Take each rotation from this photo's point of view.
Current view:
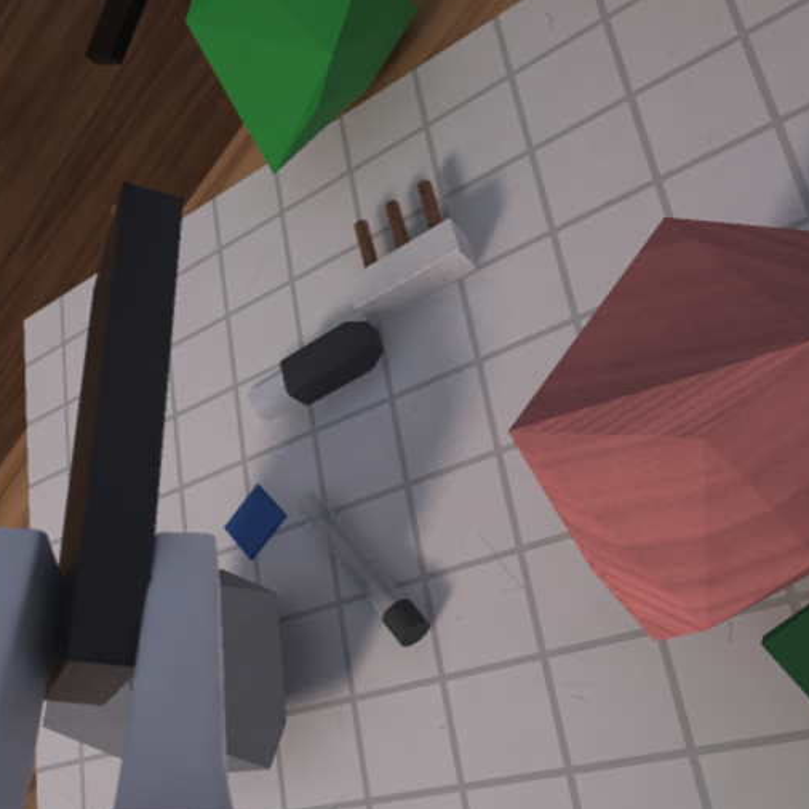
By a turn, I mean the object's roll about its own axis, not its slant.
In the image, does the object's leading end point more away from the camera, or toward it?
away
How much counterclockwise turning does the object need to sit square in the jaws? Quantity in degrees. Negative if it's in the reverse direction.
19.9
